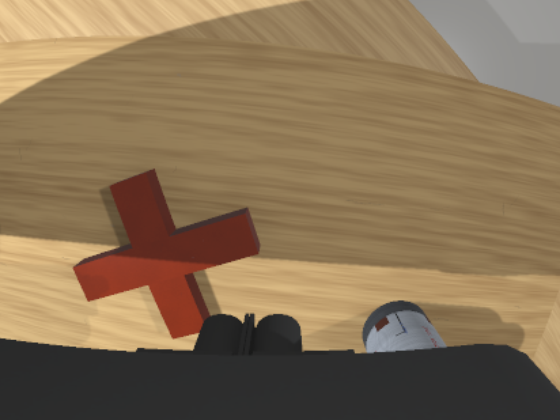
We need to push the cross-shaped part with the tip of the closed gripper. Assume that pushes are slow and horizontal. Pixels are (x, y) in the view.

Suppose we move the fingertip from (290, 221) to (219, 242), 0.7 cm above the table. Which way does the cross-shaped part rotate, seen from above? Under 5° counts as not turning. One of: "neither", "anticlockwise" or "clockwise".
neither
